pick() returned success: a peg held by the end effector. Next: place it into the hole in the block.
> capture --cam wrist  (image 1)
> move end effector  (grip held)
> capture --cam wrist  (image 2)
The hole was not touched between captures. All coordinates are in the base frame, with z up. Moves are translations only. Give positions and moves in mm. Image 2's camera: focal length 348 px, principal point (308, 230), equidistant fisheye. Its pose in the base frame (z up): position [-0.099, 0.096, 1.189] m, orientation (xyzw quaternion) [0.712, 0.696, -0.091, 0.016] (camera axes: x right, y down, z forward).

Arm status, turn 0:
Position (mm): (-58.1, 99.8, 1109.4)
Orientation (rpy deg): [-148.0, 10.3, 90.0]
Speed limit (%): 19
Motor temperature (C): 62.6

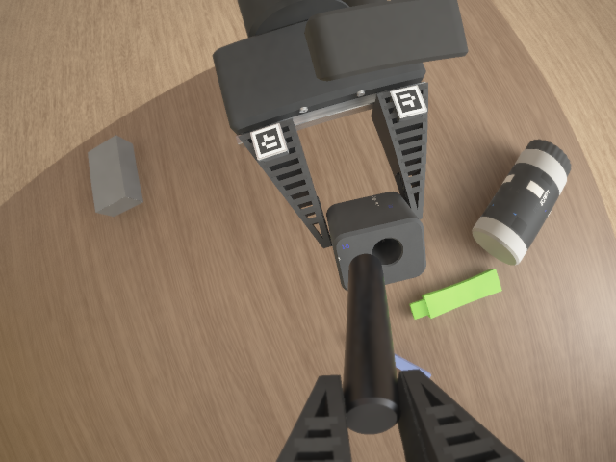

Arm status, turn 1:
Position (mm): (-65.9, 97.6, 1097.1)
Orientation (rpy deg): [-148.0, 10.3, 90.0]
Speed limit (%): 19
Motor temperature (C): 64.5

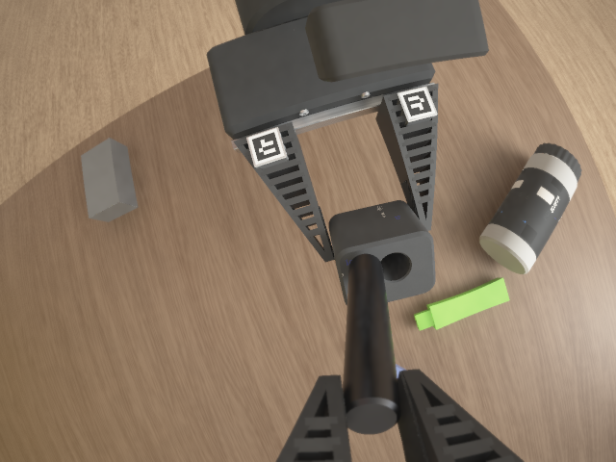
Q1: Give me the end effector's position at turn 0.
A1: (-58.1, 99.8, 1109.4)
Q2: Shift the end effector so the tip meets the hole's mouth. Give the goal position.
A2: (-65.5, 111.2, 1090.9)
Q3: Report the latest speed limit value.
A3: 19%
